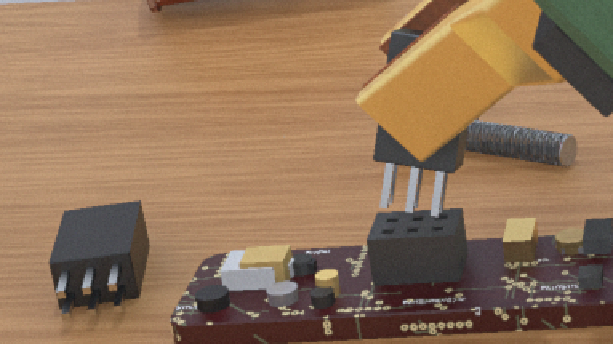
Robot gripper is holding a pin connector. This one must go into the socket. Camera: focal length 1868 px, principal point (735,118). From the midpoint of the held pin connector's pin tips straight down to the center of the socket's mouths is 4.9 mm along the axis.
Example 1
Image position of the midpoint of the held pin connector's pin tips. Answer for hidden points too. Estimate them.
(411,209)
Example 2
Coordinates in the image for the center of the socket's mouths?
(415,223)
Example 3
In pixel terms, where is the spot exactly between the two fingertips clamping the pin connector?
(403,96)
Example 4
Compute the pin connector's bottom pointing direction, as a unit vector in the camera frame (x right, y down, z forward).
[-0.16, 0.98, 0.12]
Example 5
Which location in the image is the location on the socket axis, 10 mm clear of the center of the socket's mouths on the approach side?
(408,179)
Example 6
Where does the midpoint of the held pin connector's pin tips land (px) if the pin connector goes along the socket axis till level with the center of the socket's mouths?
(414,231)
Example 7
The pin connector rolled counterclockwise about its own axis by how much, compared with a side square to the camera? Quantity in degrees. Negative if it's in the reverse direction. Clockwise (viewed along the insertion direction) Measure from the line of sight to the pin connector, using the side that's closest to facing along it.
-9
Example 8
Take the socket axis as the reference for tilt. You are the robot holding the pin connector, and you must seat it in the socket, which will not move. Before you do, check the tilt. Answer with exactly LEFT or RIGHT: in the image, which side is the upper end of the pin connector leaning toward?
RIGHT
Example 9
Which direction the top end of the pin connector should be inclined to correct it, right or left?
It should be inclined to the left.
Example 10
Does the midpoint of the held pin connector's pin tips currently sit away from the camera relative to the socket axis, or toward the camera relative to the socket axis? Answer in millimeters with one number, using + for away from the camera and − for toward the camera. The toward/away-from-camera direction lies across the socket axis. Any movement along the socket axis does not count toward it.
-4
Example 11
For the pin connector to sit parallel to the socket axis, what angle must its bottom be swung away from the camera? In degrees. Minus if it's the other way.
+13
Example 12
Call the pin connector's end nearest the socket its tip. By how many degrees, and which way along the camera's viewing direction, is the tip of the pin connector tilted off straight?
13° toward the camera
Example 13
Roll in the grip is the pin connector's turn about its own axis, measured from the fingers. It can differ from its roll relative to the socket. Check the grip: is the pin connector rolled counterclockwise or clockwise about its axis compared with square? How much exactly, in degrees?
Clockwise, 3°
